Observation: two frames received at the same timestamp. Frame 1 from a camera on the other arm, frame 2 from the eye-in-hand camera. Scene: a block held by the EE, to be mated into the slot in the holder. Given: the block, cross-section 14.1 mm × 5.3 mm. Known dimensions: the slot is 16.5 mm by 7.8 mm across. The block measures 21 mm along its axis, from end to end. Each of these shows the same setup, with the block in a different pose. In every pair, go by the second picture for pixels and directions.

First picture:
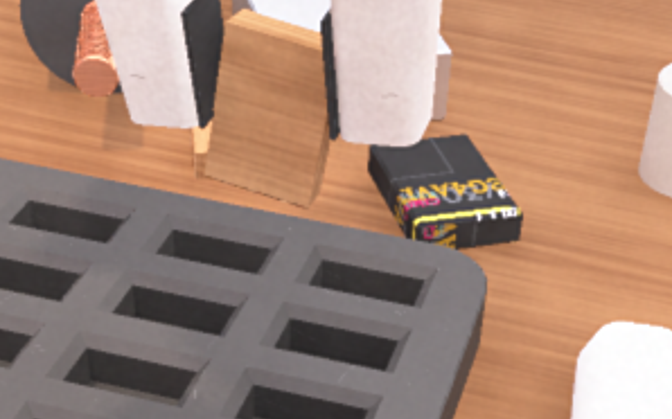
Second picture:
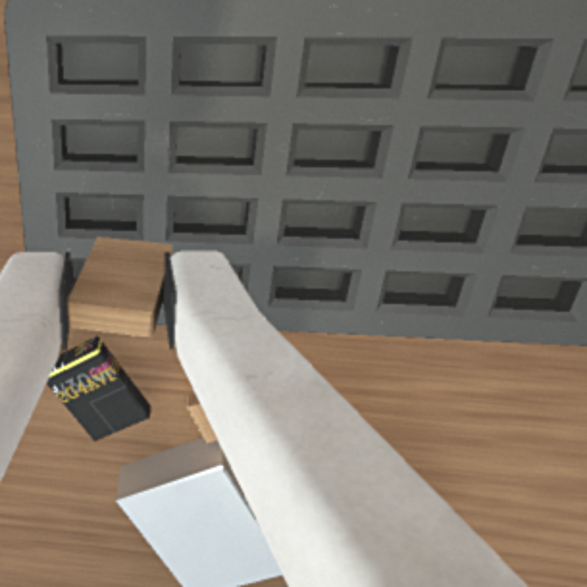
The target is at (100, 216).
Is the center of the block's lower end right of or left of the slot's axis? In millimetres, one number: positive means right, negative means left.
9

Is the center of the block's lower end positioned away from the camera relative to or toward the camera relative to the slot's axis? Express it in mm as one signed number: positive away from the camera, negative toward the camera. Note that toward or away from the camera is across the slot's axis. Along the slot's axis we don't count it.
-5

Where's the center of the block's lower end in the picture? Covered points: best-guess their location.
(135, 251)

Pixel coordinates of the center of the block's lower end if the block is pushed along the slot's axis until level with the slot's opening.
(143, 206)

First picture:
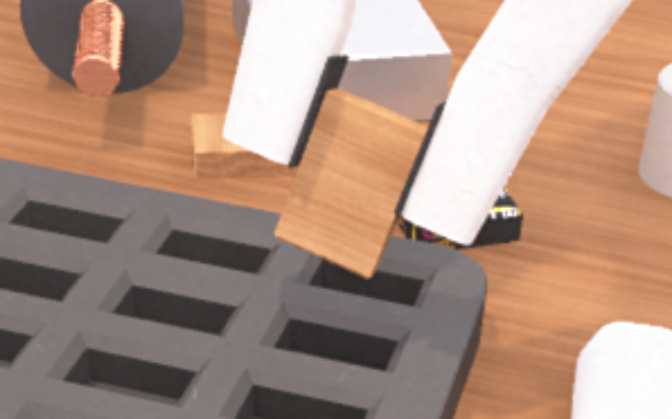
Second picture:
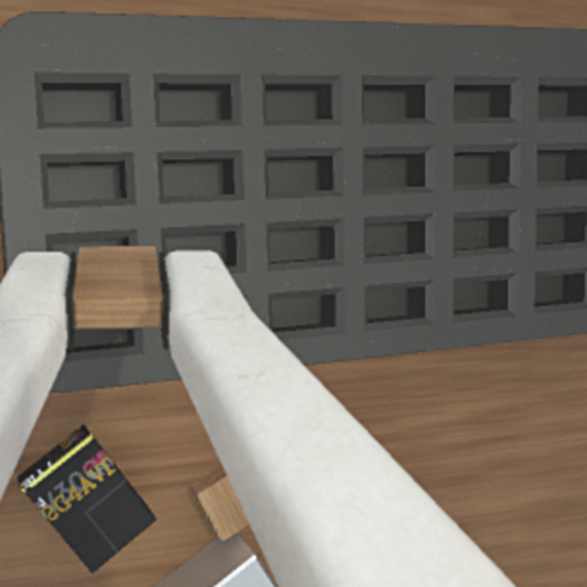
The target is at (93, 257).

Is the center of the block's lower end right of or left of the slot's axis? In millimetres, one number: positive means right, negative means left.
2

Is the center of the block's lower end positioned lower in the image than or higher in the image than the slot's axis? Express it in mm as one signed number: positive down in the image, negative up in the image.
0

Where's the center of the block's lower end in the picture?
(117, 258)

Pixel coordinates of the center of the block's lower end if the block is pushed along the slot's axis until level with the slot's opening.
(102, 257)

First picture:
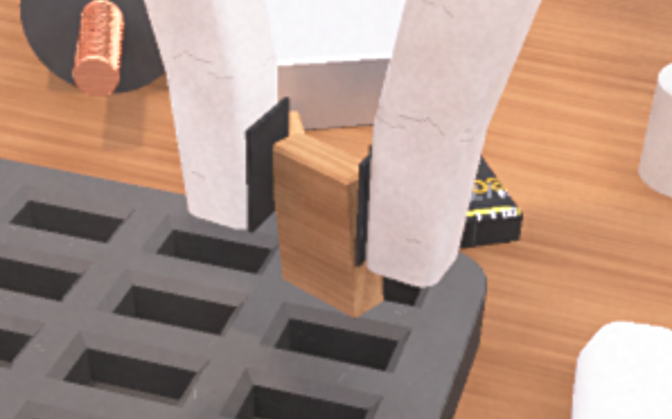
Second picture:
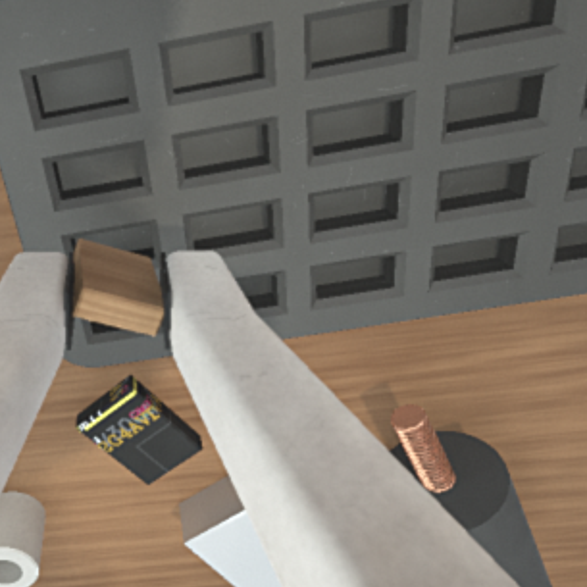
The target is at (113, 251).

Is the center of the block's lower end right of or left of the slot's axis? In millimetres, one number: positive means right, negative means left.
0

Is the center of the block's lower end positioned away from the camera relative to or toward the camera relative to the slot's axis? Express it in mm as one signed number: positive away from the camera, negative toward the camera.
-3

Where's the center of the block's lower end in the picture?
(110, 259)

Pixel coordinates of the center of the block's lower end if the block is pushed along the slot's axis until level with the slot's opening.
(110, 239)
